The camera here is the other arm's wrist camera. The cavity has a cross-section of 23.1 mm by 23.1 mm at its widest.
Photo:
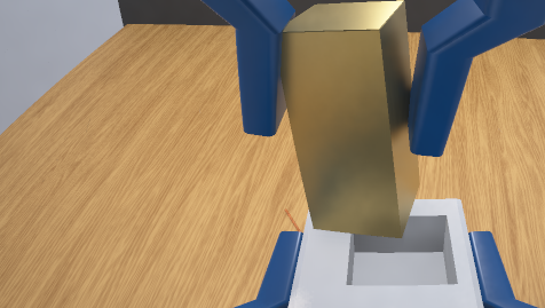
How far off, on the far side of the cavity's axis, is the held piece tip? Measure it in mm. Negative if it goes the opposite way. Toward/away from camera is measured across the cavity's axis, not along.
+11.7
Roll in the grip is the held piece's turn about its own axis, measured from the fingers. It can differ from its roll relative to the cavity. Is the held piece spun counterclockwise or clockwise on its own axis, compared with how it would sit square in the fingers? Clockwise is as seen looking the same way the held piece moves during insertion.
clockwise
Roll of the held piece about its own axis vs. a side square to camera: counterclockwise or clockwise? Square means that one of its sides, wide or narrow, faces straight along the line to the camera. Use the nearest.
clockwise
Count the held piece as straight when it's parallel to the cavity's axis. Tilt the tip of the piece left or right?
Left
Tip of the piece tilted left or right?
Right
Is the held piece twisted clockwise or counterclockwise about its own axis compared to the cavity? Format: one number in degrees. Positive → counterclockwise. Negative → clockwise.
-14.3
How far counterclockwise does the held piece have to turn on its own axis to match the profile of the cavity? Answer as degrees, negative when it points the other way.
+14.3
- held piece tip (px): (369, 206)
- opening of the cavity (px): (400, 248)
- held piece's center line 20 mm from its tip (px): (358, 135)
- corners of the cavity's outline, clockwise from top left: (352, 215), (446, 215), (457, 284), (346, 285)
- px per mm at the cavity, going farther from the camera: 3.0
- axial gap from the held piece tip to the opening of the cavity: 2.9 mm
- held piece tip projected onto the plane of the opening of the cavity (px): (369, 215)
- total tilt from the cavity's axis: 5.6°
